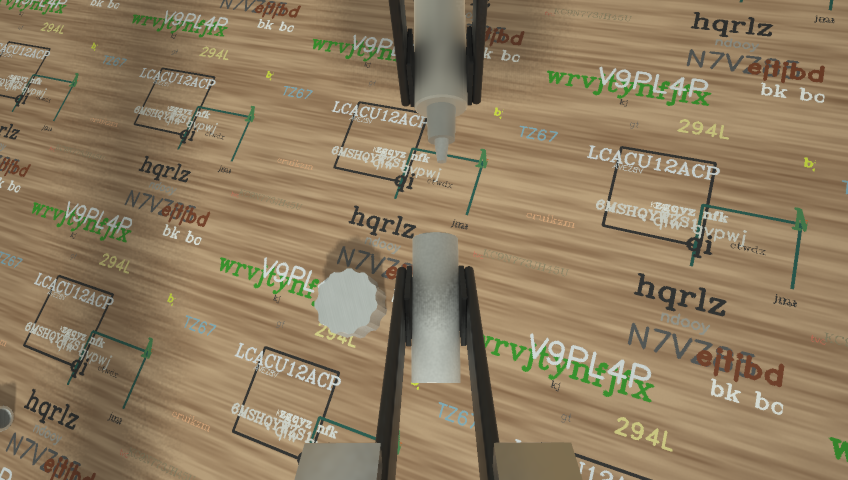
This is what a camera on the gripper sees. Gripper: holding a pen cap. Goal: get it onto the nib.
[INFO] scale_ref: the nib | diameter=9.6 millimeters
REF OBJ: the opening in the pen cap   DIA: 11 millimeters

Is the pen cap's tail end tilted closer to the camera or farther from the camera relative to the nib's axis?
Closer

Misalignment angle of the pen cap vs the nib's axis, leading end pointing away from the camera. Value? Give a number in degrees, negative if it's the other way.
5

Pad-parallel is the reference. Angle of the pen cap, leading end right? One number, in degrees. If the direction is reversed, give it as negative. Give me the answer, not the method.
0

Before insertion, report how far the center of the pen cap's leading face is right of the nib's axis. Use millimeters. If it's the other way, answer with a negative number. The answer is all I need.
-2.4

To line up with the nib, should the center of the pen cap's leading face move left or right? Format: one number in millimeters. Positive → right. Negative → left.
2.4

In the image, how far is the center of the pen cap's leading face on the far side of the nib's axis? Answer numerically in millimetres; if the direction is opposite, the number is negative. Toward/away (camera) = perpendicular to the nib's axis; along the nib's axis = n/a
2.6

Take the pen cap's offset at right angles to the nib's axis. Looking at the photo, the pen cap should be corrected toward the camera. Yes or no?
Yes

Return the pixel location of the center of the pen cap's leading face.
[435, 238]

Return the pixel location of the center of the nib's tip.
[441, 161]

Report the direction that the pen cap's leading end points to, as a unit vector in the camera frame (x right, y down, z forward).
[0.00, -0.96, 0.28]

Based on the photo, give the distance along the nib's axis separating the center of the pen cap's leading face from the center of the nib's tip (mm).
24.3 mm

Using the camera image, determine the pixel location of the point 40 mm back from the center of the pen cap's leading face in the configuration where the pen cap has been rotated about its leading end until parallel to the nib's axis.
[436, 369]

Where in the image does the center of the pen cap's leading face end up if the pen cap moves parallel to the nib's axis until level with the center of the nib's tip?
[434, 164]
